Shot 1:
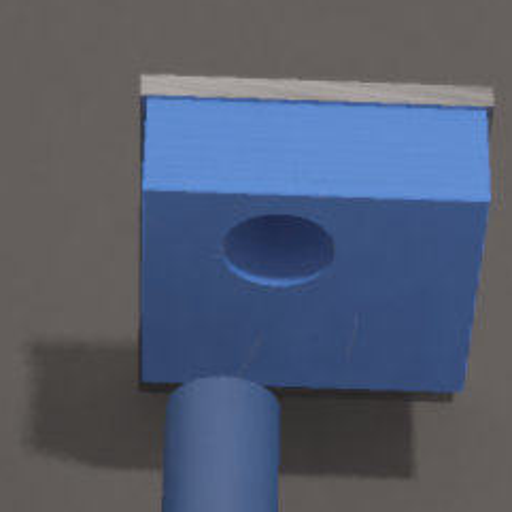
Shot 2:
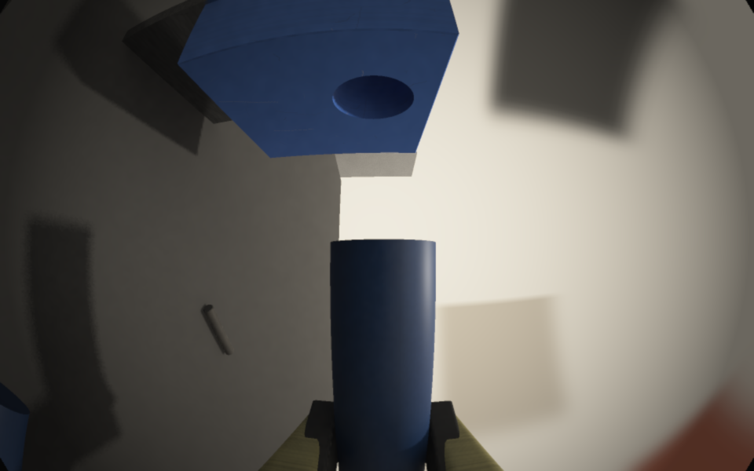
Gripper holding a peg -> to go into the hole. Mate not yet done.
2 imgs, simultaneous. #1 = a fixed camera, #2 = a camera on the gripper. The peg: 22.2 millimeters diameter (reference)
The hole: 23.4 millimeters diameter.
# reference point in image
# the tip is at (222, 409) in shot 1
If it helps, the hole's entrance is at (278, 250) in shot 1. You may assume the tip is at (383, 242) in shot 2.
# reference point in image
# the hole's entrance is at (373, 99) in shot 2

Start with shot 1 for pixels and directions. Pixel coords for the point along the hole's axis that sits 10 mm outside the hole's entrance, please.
(277, 289)
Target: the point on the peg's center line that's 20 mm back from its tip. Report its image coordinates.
(220, 496)
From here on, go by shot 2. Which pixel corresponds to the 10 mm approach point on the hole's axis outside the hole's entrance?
(373, 129)
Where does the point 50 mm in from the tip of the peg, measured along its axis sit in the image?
(381, 444)
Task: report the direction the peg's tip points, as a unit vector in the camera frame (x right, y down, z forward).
[0.00, -1.00, 0.09]
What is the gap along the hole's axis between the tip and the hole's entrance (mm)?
41.6 mm
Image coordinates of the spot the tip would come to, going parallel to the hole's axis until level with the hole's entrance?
(379, 78)
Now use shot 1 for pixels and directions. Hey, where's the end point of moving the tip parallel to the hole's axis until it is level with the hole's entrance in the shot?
(227, 243)
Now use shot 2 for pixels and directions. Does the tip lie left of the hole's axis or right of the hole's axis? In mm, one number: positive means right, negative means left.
+1.9
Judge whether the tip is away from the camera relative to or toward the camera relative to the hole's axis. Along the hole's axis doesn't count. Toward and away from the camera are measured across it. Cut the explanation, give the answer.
Toward
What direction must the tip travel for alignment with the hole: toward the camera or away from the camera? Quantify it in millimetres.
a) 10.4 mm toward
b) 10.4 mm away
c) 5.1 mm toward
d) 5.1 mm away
b
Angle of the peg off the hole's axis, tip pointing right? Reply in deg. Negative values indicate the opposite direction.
+1
